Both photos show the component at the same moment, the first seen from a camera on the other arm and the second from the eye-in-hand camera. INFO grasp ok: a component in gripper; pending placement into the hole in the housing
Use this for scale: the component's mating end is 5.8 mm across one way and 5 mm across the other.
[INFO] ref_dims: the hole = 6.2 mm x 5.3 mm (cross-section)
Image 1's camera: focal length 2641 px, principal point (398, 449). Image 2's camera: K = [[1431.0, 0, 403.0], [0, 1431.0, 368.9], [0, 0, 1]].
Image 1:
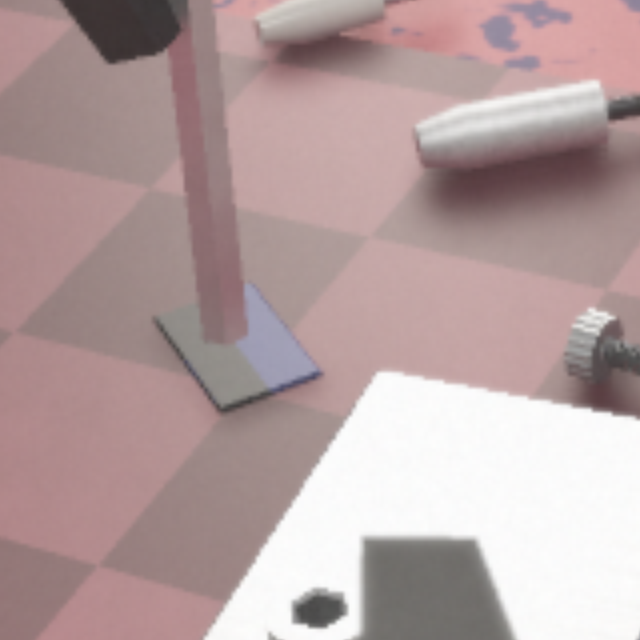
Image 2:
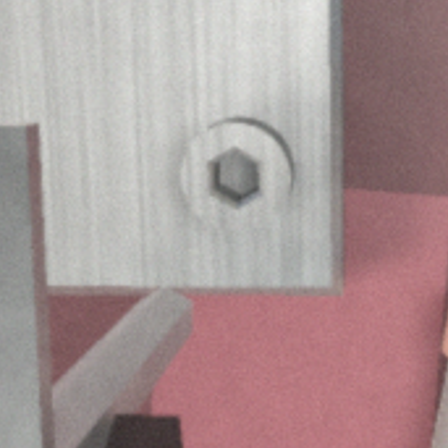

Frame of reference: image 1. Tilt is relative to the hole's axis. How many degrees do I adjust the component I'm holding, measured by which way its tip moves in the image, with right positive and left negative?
3°

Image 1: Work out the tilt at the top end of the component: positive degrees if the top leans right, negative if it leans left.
+3°

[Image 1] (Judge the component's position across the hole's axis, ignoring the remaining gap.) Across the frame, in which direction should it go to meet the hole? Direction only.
right

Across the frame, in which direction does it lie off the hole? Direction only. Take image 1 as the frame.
left

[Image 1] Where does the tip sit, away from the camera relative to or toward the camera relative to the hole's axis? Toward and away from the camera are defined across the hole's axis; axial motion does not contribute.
away

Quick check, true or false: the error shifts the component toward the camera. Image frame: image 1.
False

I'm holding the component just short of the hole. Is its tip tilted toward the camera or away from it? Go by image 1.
Away from the camera.

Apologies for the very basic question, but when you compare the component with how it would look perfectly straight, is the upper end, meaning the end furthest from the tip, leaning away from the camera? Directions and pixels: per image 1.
No
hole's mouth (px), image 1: (319, 608)
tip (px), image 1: (225, 332)
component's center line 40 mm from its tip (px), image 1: (189, 19)
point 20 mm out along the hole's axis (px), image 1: (298, 478)
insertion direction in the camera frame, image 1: [0.09, 0.76, 0.64]
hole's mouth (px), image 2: (235, 178)
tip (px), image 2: (166, 315)
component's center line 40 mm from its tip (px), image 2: (78, 419)
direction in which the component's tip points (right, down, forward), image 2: [-0.01, -0.21, 0.98]
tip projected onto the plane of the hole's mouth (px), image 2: (213, 244)
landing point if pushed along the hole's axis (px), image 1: (267, 578)

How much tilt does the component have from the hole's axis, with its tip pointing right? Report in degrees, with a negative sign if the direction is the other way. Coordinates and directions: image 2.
0

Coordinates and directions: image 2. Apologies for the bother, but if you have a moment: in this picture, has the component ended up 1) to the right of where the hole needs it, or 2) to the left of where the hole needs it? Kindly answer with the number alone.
2

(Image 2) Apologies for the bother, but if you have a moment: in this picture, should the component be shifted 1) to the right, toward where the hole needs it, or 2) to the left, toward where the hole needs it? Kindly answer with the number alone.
1
